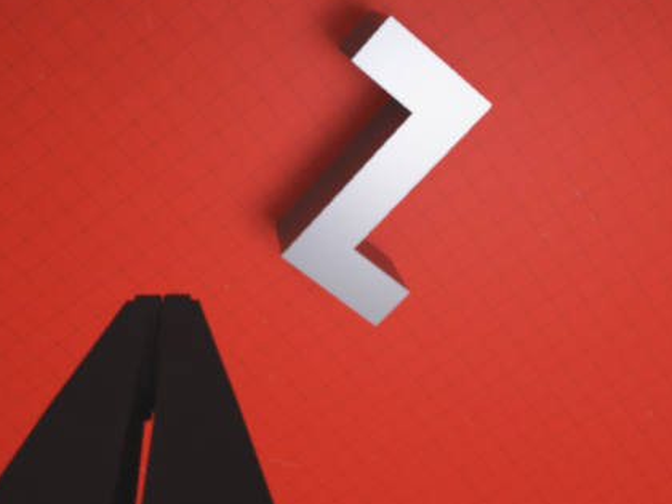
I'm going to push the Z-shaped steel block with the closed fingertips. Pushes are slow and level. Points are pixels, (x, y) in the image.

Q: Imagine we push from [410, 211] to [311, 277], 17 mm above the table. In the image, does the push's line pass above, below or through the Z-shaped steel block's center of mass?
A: Below it

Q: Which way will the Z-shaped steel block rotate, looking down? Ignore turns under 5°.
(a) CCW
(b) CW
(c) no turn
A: b
